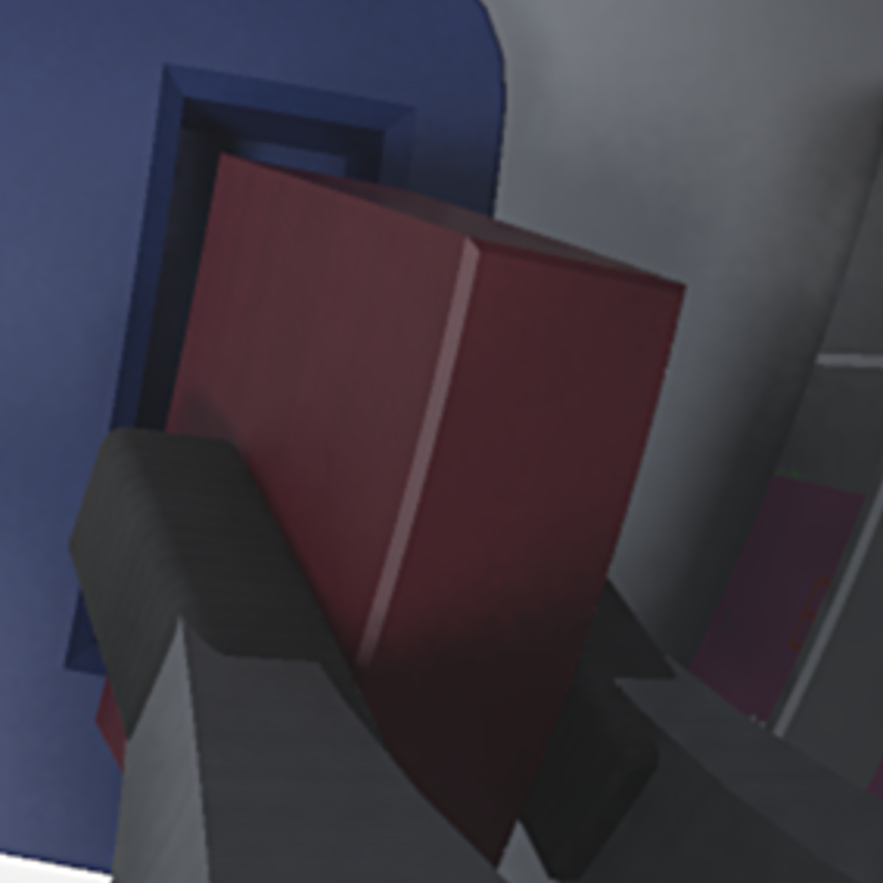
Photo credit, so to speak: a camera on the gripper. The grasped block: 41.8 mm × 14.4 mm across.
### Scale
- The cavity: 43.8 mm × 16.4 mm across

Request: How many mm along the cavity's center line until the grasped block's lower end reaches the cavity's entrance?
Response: Unclear from nearly end-on: about 0 to 11 mm. A side view would settle it.
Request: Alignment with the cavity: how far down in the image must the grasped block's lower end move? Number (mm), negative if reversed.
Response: -5
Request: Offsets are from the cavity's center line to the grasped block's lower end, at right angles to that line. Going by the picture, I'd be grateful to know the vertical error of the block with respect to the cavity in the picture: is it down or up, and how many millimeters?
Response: Down, 5 mm
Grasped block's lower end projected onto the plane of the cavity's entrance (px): [237, 452]
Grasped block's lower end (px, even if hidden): [250, 462]
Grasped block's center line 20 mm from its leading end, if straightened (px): [290, 494]
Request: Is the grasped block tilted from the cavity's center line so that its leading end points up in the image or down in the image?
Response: Up
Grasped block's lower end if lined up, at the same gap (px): [261, 395]
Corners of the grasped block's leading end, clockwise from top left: [223, 161], [392, 194], [259, 721], [100, 711]
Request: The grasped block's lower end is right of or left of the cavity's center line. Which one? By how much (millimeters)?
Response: 1 mm left
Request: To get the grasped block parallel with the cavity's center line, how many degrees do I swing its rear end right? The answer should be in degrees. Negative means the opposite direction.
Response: -16
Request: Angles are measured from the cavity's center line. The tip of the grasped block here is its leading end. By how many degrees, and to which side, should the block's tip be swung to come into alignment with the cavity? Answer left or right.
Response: 16 degrees, right
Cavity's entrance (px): [248, 390]
